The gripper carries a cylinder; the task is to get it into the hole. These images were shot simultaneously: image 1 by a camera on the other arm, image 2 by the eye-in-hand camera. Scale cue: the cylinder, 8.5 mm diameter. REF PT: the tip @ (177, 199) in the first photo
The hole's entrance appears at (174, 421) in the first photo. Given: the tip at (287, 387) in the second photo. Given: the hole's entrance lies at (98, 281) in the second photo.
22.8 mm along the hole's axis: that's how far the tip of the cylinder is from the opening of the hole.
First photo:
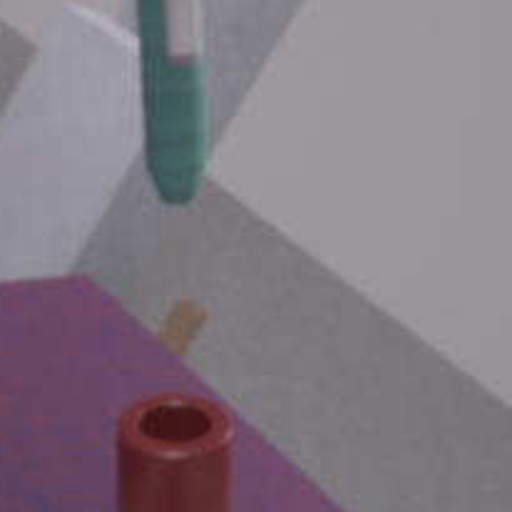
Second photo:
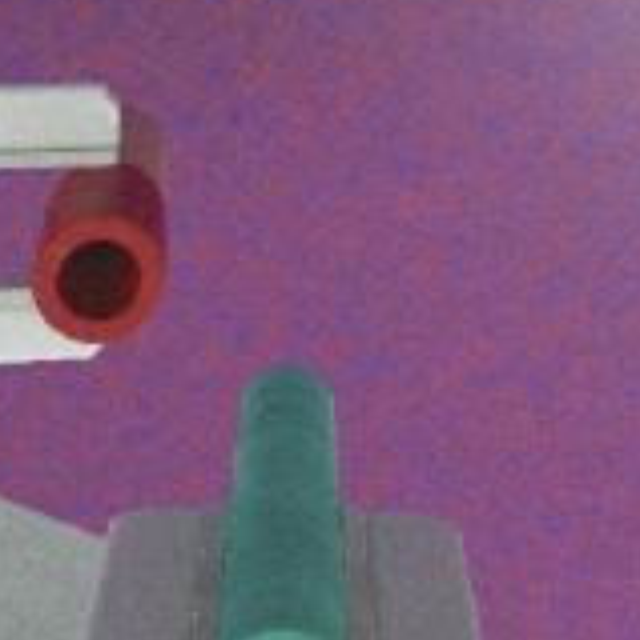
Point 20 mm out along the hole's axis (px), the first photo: (176, 265)
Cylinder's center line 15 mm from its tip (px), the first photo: (172, 96)
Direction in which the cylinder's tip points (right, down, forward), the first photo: [0.05, 0.97, 0.24]
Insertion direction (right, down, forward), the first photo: [-0.01, 0.99, 0.15]
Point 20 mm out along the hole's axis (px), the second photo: (88, 370)
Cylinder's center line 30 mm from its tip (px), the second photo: (284, 568)
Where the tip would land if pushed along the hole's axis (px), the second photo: (270, 284)
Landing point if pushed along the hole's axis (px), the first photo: (175, 352)
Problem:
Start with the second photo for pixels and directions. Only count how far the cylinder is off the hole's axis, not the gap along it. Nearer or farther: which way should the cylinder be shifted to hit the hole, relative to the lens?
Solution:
Nearer
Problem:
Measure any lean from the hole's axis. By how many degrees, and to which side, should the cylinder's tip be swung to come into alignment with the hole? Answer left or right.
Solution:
5 degrees, left
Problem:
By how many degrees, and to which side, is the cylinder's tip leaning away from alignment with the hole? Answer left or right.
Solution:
5 degrees, right
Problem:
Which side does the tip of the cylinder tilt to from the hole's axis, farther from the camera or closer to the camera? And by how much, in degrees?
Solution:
Farther, 4°
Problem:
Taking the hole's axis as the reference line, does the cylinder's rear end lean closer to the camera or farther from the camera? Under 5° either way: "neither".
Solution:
neither
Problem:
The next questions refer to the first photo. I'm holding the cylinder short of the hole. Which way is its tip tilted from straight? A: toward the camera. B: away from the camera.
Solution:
B
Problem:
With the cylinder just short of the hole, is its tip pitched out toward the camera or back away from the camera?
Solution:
Back away from the camera
